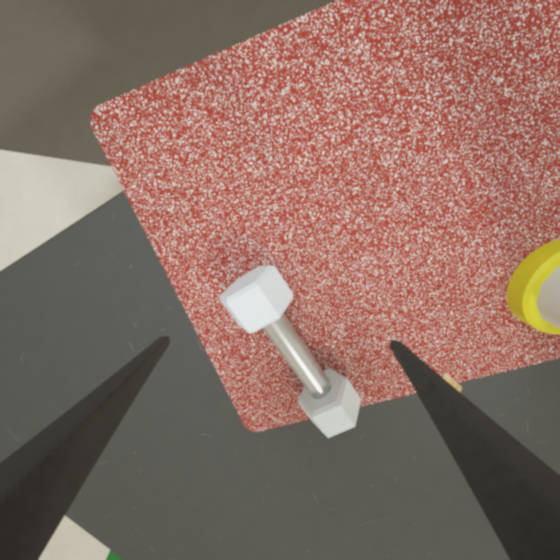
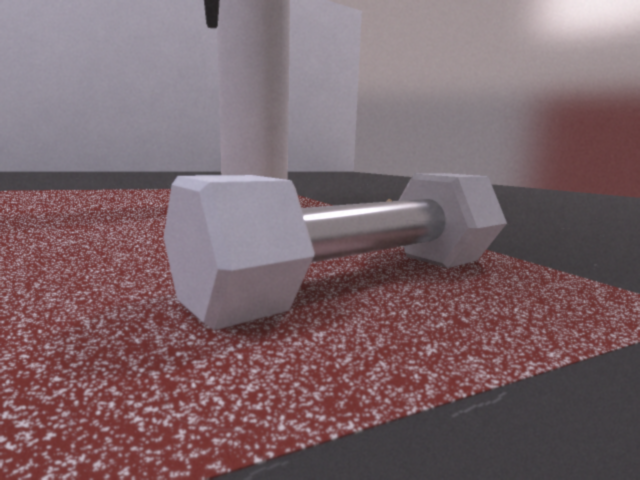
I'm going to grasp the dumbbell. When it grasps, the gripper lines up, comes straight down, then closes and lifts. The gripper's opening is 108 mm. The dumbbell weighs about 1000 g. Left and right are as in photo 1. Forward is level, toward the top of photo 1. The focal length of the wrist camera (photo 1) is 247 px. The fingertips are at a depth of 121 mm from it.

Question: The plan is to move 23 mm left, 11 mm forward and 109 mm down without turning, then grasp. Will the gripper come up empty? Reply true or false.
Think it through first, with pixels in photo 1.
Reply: Open fingertips: (194, 260) and (315, 262)
Their height above the table: 12 mm
Way in: clear.
The fingers overlap it by 22 mm from their tips.
They only catch its edge, so the first finger pushes it aside.
Answer: true
